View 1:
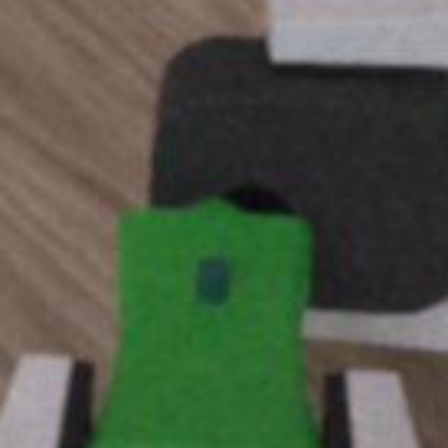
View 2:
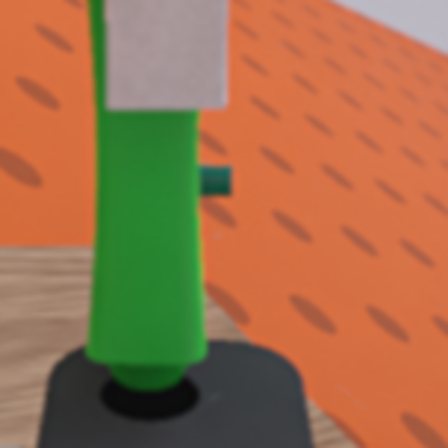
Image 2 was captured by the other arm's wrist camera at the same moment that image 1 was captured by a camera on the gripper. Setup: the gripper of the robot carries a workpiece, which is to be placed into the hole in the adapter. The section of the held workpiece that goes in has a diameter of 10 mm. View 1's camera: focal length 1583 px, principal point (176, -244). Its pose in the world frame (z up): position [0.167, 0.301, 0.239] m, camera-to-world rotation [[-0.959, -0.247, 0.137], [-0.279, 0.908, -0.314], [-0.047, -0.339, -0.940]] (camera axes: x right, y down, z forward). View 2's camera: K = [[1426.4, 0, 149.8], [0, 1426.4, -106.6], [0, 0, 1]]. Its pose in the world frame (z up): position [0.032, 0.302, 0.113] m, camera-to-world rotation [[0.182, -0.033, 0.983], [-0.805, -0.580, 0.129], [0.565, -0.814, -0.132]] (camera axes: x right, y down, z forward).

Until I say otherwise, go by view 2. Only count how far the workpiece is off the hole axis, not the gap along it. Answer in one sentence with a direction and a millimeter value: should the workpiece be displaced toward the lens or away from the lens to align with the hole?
It should be displaced 4 mm toward the lens.

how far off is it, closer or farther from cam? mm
farther, 4 mm

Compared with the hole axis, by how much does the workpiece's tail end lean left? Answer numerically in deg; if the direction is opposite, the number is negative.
0
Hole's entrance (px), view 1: (251, 225)
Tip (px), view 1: (213, 226)
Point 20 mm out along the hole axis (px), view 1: (251, 332)
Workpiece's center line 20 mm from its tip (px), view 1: (209, 333)
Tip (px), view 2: (147, 371)
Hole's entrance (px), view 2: (150, 394)
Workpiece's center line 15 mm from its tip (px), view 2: (148, 234)
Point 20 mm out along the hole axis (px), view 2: (150, 206)
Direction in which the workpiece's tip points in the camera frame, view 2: [0.00, 0.98, 0.19]
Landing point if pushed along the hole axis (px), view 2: (147, 372)
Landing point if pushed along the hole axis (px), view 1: (213, 225)

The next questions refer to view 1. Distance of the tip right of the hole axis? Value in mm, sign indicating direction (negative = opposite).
-4
